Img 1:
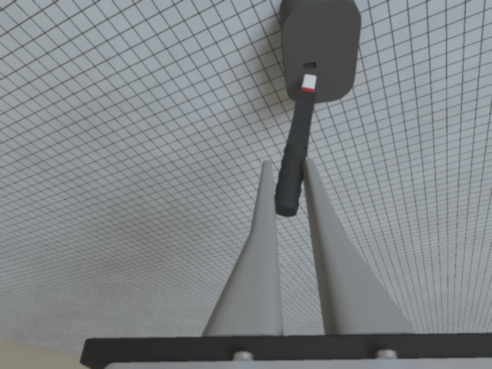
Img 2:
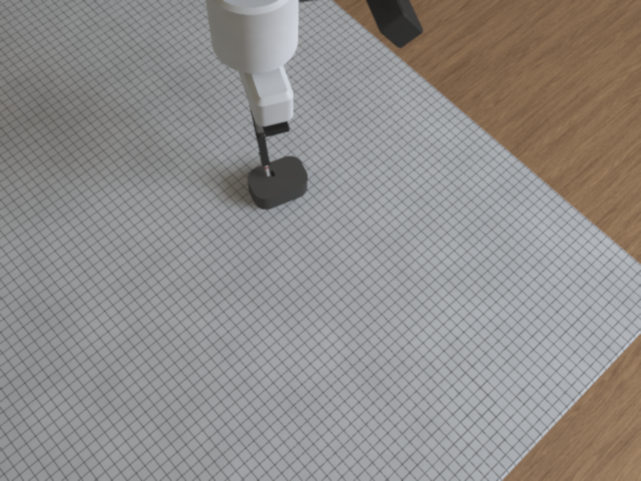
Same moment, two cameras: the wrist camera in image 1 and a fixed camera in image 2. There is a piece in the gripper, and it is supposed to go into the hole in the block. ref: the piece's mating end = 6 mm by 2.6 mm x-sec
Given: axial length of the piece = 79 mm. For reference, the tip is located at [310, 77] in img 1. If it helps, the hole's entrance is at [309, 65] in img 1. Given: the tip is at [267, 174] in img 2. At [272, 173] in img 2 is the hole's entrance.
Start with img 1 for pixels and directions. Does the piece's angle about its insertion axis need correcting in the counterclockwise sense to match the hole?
Yes.
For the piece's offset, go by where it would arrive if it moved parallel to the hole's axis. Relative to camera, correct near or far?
Near
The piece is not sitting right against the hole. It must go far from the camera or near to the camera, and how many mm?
Near to the camera, by 5 mm.
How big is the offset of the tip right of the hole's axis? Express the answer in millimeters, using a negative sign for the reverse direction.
-1
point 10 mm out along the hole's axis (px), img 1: [312, 77]
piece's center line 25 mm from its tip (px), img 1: [303, 110]
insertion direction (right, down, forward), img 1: [-0.01, -0.79, 0.62]
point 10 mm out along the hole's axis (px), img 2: [272, 167]
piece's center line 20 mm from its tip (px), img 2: [264, 158]
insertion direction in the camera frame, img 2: [-0.04, 0.43, 0.90]
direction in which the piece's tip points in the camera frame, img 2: [0.07, 0.61, 0.79]
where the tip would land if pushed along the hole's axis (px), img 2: [267, 175]
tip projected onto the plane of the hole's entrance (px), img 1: [309, 74]
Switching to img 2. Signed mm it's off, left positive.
4 mm
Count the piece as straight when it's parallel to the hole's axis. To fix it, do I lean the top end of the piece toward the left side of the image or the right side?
Right side
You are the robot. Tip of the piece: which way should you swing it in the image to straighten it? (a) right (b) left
b
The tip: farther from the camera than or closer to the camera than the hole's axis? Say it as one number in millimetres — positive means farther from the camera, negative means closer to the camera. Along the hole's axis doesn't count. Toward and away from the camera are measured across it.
-2
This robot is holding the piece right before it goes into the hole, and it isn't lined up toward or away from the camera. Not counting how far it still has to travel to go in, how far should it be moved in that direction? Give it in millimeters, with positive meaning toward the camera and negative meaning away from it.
-2 mm
